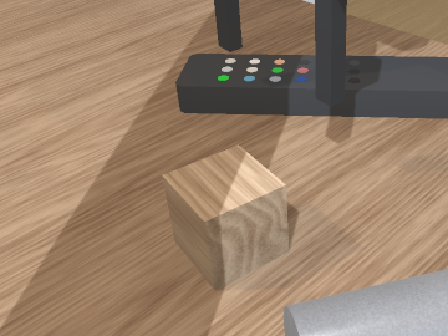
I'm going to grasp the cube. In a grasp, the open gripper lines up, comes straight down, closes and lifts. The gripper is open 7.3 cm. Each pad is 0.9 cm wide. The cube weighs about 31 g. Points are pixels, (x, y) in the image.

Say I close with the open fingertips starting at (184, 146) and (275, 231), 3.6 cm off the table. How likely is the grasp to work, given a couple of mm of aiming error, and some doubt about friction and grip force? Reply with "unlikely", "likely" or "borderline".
borderline
